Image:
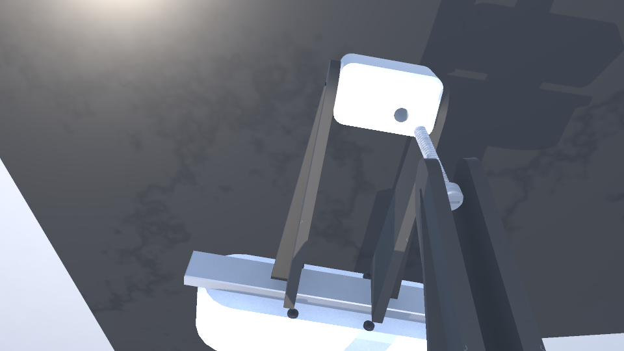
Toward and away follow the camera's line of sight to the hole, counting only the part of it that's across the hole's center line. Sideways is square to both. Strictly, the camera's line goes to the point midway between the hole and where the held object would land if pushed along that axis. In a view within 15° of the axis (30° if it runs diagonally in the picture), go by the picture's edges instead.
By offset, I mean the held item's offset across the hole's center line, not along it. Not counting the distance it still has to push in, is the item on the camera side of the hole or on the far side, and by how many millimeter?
On the far side, 3 mm.
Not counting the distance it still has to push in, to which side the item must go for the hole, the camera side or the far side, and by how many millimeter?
To the camera side, 3 mm.
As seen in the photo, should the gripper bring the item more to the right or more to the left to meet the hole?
It should bring it more to the left.
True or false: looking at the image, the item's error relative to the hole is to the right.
True
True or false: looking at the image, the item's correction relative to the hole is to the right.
False
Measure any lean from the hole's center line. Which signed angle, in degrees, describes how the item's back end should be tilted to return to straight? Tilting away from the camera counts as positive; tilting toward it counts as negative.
-22.7°
